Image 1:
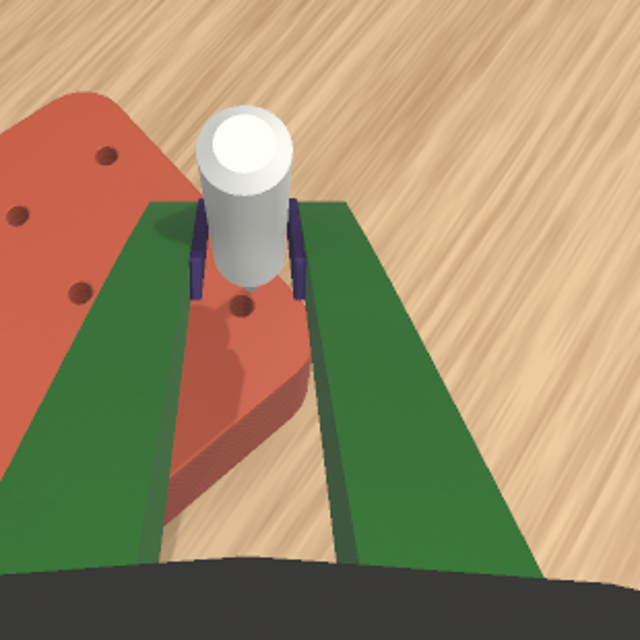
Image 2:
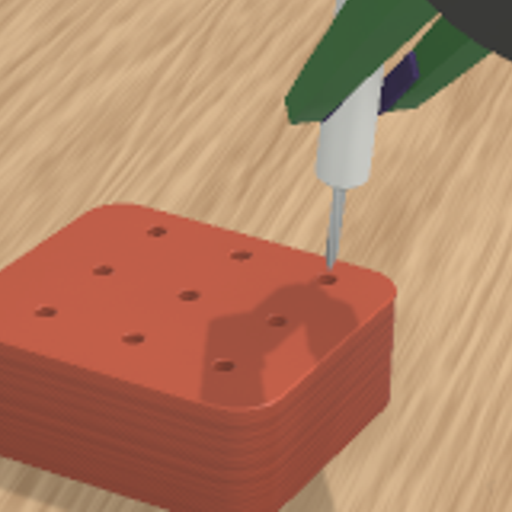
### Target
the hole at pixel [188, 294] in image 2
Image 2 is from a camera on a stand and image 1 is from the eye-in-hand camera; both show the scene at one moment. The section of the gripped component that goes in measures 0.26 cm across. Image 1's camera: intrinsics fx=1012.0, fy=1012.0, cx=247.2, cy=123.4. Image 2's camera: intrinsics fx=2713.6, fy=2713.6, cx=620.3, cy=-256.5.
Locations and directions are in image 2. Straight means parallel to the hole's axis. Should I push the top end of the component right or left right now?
Left

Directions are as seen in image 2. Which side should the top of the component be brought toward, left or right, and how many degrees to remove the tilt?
Left, 3°

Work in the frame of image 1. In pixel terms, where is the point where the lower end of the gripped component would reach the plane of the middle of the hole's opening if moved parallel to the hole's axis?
x=251, y=290

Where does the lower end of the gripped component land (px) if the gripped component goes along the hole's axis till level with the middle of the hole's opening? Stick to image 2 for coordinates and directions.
x=329, y=271

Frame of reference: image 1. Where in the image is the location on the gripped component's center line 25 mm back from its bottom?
x=249, y=252

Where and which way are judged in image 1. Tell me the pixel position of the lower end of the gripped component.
x=251, y=289

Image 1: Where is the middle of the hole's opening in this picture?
x=79, y=292

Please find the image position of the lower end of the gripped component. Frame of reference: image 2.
x=329, y=270

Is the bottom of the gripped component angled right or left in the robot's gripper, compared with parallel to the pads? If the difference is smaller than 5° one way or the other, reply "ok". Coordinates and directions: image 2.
ok

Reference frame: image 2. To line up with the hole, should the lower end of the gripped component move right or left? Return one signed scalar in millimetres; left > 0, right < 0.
28

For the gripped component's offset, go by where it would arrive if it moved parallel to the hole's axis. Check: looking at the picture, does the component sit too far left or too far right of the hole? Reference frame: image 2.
Too far right

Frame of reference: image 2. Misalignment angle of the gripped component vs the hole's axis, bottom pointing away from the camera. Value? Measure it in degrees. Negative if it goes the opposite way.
11

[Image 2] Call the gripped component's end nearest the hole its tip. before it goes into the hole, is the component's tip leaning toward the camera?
no

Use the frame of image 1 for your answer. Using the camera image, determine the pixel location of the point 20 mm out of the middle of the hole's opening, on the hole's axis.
x=62, y=240

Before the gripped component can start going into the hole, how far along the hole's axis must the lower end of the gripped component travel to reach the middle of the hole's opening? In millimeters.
0 mm

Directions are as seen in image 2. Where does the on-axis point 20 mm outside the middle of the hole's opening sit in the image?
x=191, y=205

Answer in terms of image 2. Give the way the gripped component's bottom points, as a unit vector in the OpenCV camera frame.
[-0.15, 0.88, 0.45]

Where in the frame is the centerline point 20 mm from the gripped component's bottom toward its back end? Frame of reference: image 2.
x=339, y=192

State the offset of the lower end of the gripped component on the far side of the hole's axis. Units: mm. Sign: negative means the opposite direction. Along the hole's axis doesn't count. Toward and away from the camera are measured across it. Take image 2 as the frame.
11

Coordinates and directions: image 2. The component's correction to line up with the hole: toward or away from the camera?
Toward

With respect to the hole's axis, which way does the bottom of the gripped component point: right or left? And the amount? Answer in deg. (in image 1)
3° right

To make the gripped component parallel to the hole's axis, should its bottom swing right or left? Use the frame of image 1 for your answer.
Left
